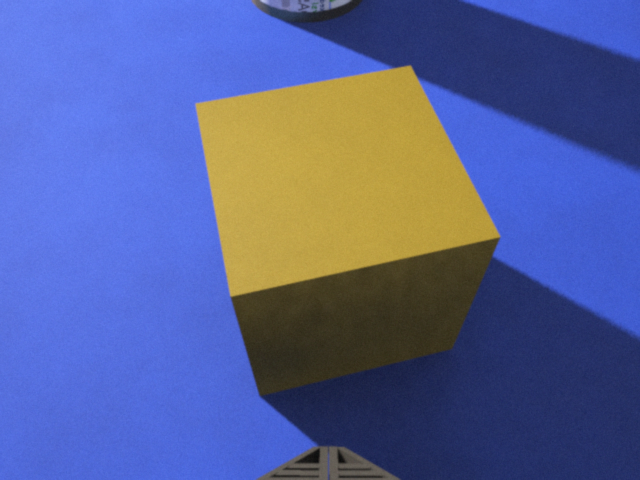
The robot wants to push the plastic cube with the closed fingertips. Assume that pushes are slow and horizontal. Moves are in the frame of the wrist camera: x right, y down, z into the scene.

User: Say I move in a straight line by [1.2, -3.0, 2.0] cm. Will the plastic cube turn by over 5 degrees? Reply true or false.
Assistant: true
